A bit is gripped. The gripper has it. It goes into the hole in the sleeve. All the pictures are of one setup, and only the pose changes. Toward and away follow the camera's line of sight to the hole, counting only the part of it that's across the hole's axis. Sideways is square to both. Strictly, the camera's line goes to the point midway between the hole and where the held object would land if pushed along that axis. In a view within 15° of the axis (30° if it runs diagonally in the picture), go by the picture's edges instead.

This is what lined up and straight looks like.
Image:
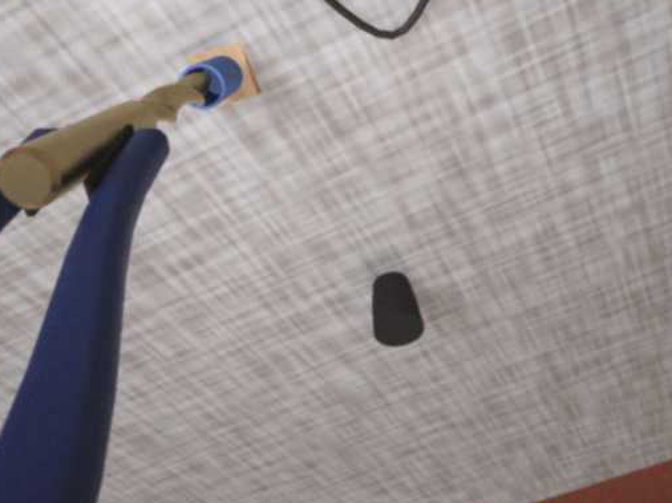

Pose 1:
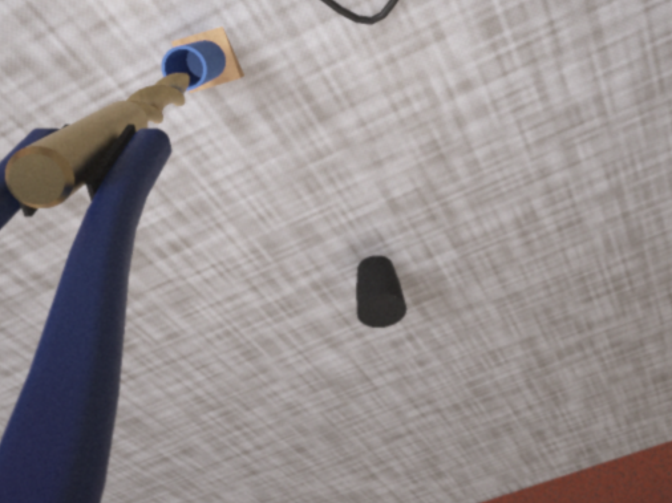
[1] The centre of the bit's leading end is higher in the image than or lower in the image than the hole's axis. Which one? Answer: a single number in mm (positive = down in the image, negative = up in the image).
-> 5.7

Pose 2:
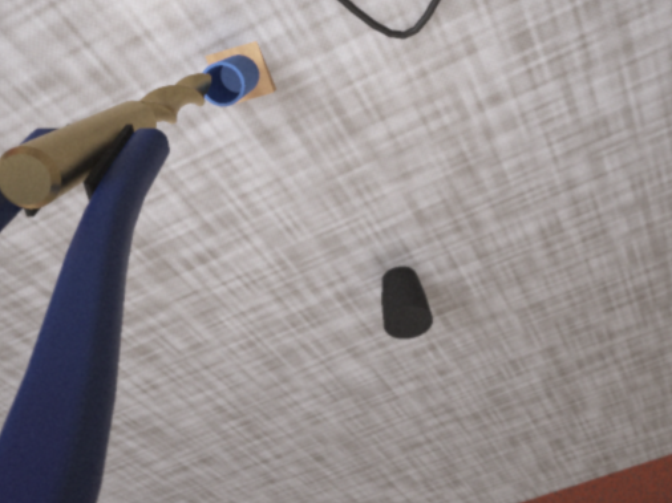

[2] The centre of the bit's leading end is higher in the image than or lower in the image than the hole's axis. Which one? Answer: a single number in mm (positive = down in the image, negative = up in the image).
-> -2.6

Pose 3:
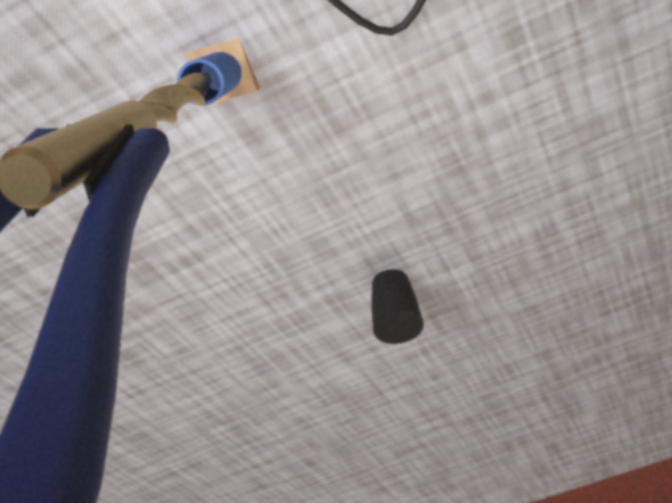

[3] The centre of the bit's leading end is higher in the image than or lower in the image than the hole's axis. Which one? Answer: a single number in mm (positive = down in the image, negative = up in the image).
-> 1.6

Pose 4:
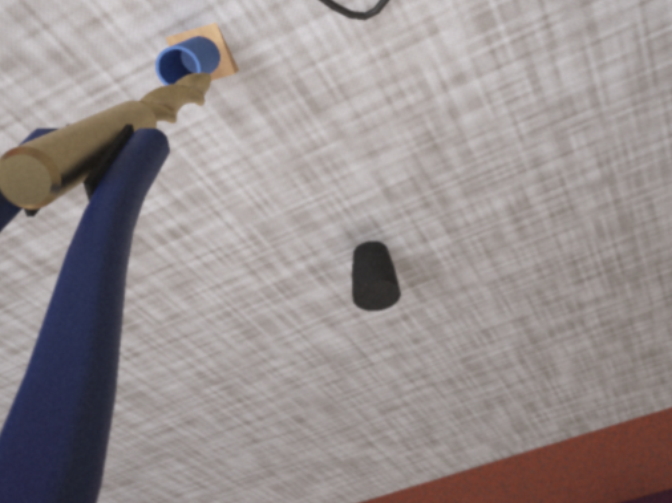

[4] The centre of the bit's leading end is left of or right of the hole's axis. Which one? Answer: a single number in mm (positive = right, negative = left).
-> 11.6

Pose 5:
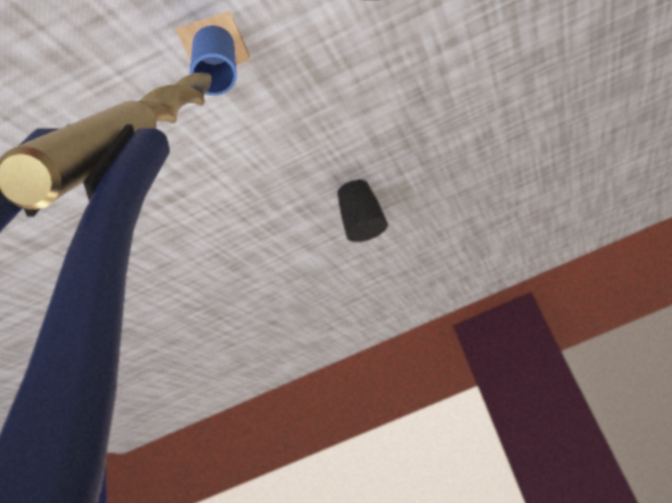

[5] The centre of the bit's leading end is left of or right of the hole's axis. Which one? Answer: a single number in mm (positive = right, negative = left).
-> -4.1

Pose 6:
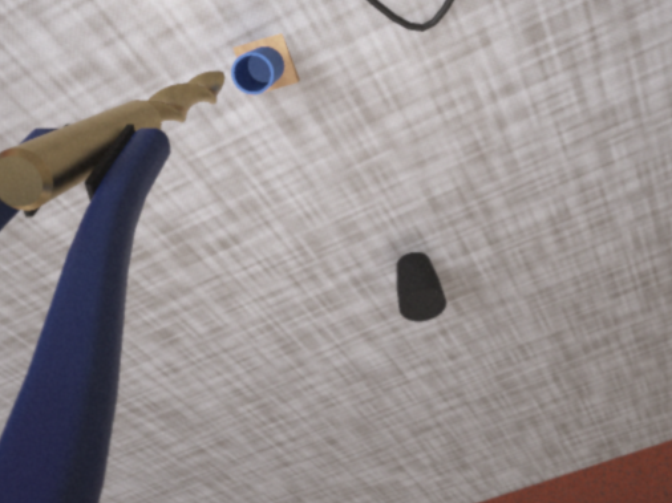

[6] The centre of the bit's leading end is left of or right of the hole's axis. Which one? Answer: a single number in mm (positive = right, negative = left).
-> -9.2

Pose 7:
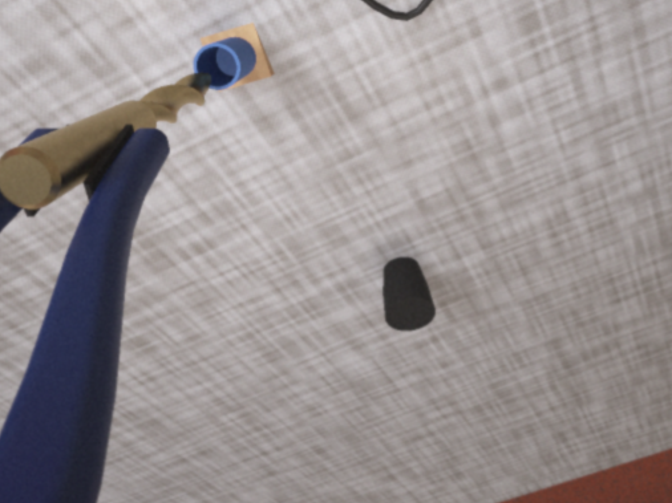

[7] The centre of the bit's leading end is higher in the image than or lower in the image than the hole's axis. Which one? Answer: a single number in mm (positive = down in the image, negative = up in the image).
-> 3.8
